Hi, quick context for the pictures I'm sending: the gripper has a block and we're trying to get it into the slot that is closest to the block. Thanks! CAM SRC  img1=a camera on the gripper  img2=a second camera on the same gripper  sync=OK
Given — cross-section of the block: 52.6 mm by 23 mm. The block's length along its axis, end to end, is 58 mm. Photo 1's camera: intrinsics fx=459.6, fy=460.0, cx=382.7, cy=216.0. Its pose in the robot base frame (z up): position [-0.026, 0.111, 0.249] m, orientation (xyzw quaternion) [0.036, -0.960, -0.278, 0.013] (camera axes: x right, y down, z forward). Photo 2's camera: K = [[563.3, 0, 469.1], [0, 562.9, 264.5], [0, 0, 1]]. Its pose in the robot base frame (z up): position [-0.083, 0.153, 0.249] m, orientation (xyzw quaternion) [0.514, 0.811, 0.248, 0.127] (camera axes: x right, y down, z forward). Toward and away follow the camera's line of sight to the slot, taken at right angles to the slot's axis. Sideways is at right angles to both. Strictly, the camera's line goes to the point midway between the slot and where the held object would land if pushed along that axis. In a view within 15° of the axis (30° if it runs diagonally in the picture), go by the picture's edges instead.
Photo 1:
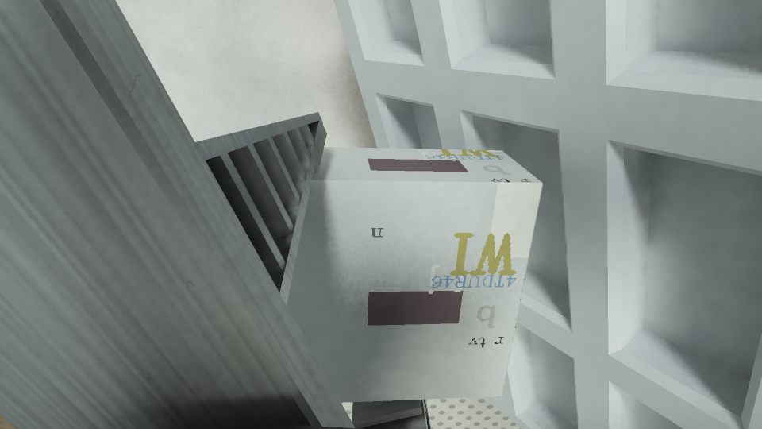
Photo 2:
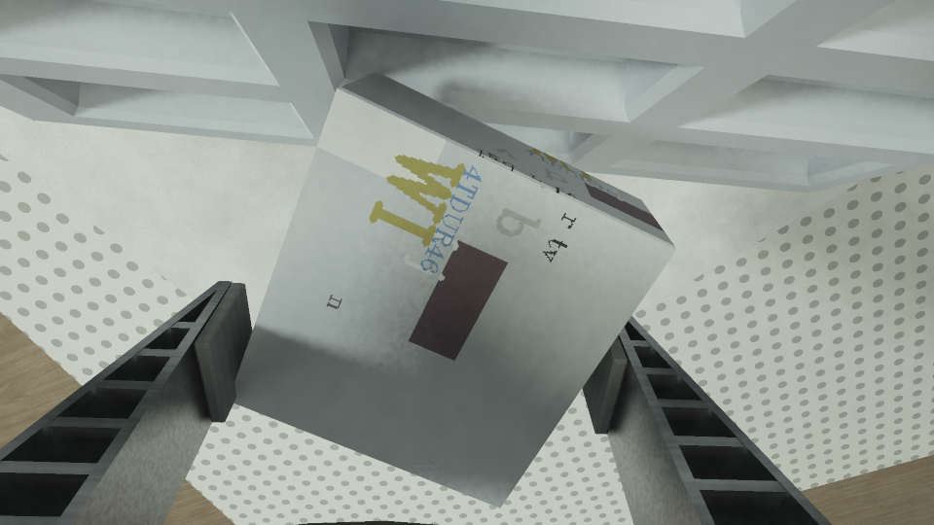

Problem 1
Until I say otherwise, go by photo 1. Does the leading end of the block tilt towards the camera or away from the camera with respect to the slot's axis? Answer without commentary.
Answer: Towards

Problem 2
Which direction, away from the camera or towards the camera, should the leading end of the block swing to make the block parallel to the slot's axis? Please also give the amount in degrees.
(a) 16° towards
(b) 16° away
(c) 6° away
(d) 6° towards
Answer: c

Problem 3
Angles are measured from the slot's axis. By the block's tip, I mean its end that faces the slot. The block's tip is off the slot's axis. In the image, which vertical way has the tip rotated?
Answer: Down

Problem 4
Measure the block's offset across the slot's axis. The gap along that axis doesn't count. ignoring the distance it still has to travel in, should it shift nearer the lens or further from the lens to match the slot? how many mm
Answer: further from the lens, 3.5 mm

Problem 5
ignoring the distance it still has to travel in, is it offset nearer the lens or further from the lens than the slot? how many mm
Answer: nearer the lens, 3.5 mm

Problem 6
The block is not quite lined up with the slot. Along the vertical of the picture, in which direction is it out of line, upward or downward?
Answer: Downward

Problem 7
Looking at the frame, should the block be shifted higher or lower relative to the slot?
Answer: Higher

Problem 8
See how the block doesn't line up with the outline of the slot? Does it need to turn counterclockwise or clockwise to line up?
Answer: clockwise

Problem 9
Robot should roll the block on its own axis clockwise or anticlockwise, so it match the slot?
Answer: clockwise
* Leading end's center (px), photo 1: [503, 273]
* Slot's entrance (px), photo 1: [517, 225]
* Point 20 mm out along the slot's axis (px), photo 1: [460, 266]
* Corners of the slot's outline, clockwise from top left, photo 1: [465, 118], [551, 137], [565, 324], [495, 283]
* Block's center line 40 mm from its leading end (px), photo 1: [331, 274]
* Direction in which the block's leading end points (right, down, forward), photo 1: [0.99, 0.00, 0.11]
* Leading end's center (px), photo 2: [513, 151]
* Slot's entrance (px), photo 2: [497, 80]
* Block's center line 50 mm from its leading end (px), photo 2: [396, 384]
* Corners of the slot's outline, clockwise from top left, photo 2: [324, 29], [685, 70], [623, 118], [344, 89]
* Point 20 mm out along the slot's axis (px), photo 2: [489, 196]
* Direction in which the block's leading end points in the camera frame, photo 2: [0.42, -0.82, -0.39]
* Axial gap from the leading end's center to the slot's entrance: 13.9 mm
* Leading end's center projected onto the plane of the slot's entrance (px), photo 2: [519, 65]
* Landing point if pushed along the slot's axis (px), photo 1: [542, 243]
